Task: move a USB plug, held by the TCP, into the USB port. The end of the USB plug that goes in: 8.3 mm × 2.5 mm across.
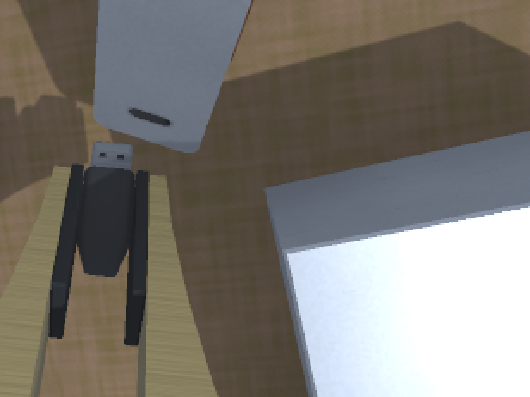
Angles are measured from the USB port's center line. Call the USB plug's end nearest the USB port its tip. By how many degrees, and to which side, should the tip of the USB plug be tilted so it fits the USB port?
14.0° to the right
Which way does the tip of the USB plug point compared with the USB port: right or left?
Left
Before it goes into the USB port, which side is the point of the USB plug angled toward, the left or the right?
It's angled toward the left.
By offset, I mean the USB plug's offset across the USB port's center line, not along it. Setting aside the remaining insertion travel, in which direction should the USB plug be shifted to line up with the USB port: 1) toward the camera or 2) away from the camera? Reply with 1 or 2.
1
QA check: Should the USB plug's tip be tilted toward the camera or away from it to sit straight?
The tip should be tilted 2.5° toward the camera.
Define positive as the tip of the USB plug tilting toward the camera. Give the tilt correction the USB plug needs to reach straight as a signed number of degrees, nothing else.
2.5
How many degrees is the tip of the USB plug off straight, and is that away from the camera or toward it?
2.5°, away from the camera
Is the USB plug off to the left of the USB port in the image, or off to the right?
It's off to the left.
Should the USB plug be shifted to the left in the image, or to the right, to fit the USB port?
It should be shifted to the right.
